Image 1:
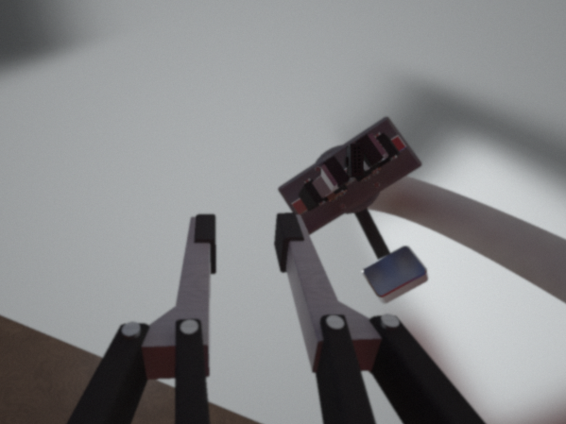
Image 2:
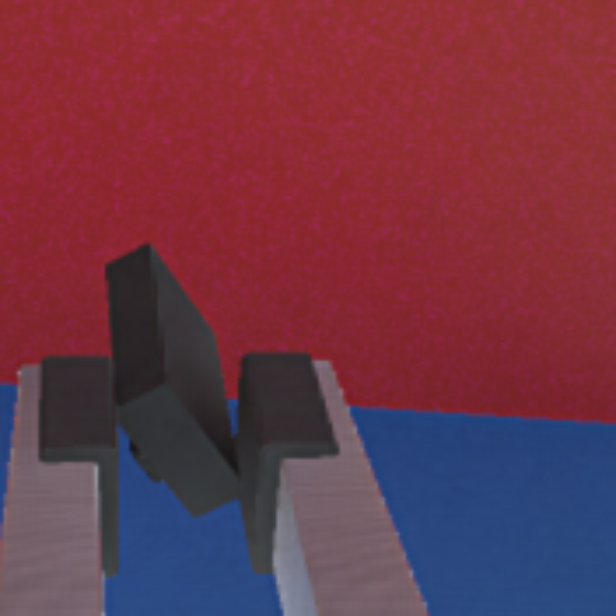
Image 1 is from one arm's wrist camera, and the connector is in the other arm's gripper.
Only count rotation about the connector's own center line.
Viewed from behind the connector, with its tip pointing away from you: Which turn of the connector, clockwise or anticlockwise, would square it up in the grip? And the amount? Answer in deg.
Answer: Clockwise, 31.4°

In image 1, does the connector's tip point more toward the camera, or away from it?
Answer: Toward

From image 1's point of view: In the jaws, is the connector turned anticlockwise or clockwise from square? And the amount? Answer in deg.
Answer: Clockwise, 31.4°

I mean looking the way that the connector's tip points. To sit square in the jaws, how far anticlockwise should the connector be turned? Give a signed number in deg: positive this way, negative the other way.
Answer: -31.4
